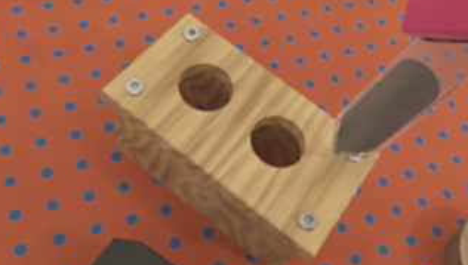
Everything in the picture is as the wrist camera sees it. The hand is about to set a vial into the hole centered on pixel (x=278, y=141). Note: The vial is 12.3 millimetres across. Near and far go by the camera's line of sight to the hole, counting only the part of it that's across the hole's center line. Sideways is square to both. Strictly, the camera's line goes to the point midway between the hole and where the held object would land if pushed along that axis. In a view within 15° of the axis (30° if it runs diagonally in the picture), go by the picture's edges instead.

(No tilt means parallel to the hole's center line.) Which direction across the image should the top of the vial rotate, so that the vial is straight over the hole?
Left
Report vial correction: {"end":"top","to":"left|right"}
{"end":"top","to":"left"}
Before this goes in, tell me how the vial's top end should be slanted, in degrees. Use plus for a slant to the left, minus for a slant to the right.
+8.6°
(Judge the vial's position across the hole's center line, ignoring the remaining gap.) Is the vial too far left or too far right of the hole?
right
